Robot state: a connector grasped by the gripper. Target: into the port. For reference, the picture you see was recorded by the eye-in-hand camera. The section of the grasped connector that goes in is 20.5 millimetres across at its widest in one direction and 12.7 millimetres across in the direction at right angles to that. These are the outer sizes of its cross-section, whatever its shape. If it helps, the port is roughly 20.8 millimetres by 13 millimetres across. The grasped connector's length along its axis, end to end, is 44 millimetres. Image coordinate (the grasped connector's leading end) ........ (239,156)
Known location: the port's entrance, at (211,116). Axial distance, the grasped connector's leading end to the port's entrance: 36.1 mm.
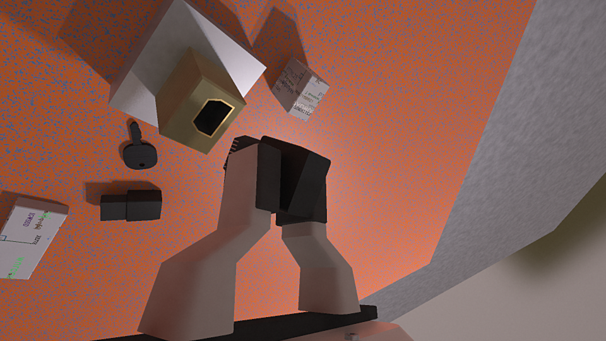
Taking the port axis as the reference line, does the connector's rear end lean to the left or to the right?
right
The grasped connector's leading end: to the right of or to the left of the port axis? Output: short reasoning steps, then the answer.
Tip at (239,156), port at (211,116)
Gap along the axis ≈ 36.1 mm
Pushed straight in, it lands at (222,118)
Its miss has a component of 9.9 px to the right
Scale that way ≈ 1.89 px/mm
Offset = 9.9 / 1.89 = 5.2 mm
Answer: right
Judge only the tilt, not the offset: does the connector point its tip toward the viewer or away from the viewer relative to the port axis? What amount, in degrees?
10 deg away
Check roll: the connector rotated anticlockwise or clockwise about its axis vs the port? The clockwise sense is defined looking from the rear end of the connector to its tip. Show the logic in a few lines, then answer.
Across its tip, its midline runs from (231,177) to (246,135)
Matched to the port, that would run from (230,177) to (248,136)
So it's rolled about 4° anticlockwise
Answer: anticlockwise
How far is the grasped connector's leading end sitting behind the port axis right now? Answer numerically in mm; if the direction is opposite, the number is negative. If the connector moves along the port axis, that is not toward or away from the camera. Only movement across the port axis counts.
+3.0
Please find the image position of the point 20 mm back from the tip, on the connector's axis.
(267,168)
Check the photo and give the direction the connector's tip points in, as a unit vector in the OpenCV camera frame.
[-0.73, -0.27, 0.63]
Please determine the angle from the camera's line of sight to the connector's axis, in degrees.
39
